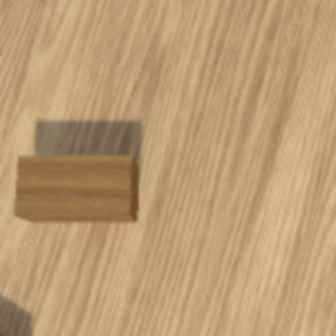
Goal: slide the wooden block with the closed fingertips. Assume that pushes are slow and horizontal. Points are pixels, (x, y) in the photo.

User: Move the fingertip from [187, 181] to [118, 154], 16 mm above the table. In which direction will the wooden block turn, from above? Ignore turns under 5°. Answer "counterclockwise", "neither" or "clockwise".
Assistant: counterclockwise
